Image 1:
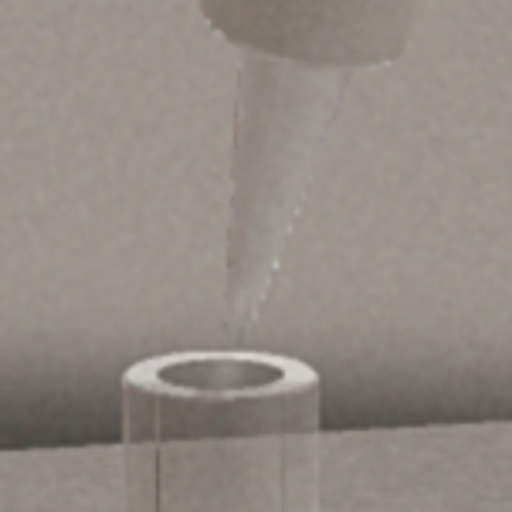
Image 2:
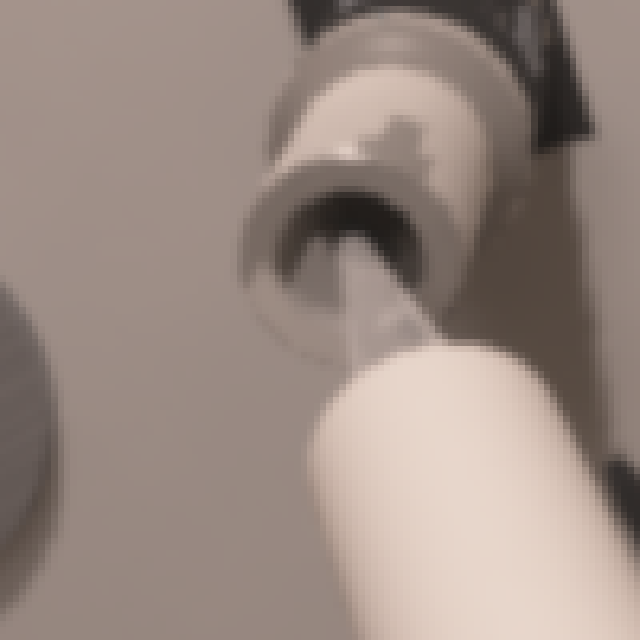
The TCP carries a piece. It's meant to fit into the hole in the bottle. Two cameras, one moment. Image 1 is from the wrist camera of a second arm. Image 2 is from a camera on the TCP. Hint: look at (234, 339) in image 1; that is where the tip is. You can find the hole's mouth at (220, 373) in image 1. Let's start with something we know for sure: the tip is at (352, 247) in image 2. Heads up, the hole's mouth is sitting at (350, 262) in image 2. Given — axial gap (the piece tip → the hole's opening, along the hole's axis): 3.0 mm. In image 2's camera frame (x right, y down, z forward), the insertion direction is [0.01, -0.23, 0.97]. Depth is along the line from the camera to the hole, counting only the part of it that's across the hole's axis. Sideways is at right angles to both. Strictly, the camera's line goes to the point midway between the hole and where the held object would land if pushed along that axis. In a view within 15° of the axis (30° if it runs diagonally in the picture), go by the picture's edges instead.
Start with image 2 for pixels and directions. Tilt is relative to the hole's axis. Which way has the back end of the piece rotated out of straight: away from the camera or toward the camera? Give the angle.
Away from the camera, 4°

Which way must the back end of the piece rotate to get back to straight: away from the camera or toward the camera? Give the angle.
Toward the camera, 4°

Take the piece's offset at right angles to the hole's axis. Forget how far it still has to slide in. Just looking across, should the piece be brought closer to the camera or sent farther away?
farther away

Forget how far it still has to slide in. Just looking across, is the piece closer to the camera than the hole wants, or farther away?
closer
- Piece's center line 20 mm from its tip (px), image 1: (275, 154)
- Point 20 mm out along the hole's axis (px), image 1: (220, 166)
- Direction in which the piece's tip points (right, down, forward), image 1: [-0.17, 0.84, 0.52]
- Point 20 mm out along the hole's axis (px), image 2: (318, 337)
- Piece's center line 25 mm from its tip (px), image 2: (414, 402)
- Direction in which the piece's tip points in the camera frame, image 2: [-0.28, -0.42, 0.87]
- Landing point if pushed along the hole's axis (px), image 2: (357, 237)
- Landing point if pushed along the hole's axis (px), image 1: (234, 369)
